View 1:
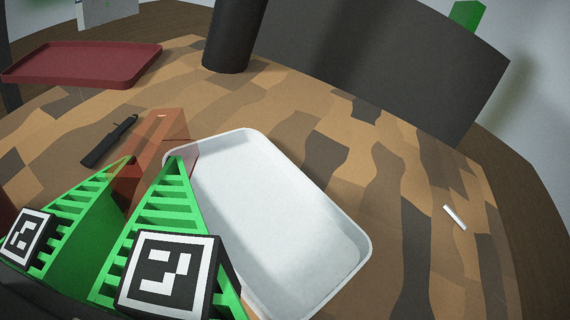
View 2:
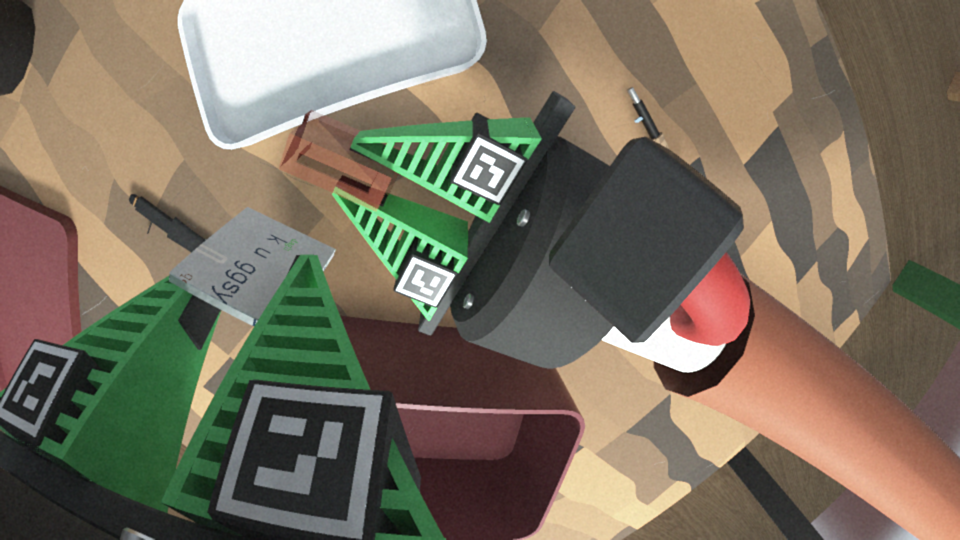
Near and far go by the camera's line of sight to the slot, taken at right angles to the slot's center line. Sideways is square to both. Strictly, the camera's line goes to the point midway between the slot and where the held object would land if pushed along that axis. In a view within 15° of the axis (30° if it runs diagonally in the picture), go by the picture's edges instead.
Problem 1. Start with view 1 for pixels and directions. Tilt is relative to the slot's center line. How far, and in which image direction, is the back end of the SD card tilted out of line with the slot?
6° to the right
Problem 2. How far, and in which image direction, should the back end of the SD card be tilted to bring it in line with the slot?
6° to the left
